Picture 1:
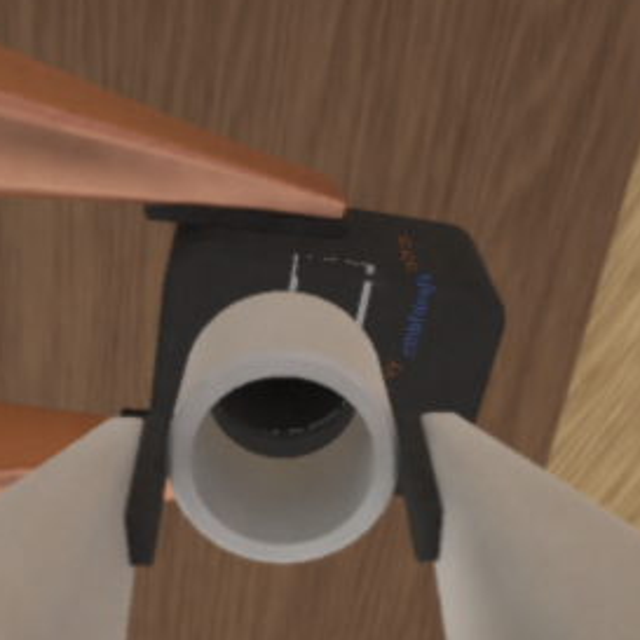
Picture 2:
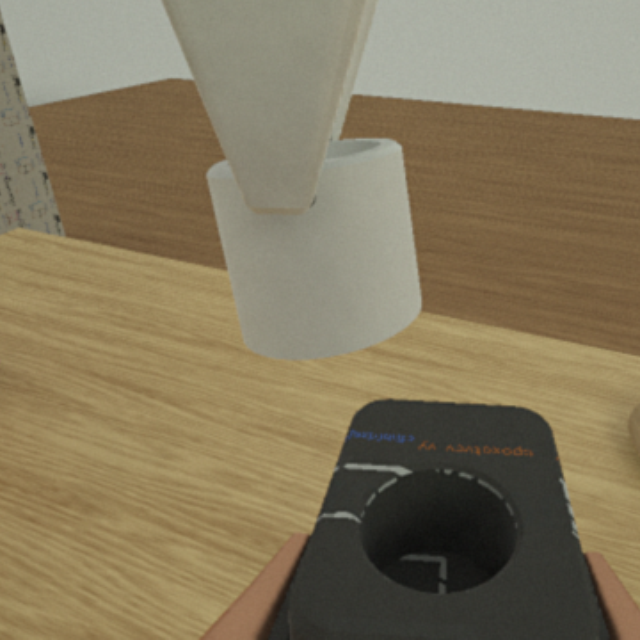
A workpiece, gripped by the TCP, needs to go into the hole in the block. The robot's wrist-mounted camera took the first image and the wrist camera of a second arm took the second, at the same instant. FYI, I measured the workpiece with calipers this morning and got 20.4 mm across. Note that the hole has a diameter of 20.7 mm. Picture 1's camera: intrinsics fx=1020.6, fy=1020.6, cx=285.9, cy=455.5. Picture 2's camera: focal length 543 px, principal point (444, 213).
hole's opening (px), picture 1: (281, 370)
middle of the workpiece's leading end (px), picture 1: (283, 387)
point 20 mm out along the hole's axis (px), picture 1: (282, 449)
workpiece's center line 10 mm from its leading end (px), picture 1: (283, 424)
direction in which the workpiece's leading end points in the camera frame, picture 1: [0.00, -0.41, 0.91]
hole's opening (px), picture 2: (438, 518)
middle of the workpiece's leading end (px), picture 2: (334, 314)
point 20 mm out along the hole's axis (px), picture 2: (444, 380)
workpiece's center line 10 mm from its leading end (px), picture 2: (320, 232)
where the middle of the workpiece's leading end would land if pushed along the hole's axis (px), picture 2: (336, 524)
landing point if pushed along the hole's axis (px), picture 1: (281, 278)
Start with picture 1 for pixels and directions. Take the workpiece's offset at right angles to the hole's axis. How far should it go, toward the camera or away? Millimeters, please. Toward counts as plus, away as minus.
-13.2 mm
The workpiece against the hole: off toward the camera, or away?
toward the camera
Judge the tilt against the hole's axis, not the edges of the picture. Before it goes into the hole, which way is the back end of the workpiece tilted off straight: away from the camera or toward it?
The back end is tilted 9° toward the camera.
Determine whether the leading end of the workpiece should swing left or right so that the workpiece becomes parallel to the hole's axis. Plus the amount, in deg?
0 degrees
